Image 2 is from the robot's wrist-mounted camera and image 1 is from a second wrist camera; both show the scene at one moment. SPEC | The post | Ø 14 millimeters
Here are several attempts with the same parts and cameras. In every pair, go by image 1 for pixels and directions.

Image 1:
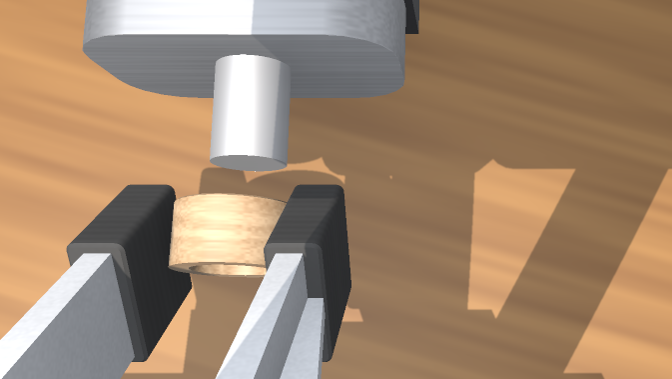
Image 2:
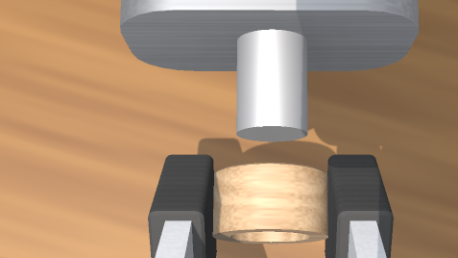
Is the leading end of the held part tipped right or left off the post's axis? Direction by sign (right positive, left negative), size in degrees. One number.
+1

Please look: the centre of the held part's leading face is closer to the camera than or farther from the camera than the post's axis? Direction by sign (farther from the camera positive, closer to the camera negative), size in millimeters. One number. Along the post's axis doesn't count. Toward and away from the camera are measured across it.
-4.6

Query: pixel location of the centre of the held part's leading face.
[237, 205]

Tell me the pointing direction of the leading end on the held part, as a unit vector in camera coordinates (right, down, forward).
[0.01, -0.98, 0.21]

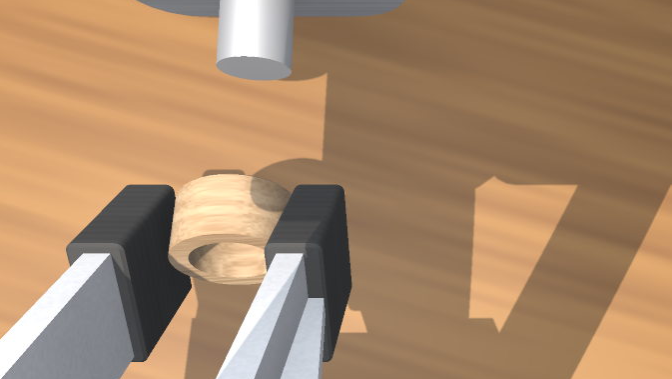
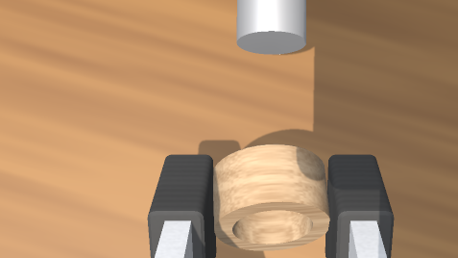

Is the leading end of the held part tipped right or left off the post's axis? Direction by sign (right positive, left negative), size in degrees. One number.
+2

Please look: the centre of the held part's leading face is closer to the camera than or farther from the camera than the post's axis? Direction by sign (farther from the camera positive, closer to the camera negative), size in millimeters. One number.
-3.6

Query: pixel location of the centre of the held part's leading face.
[238, 202]

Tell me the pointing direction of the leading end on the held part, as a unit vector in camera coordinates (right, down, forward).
[-0.07, -0.88, 0.48]
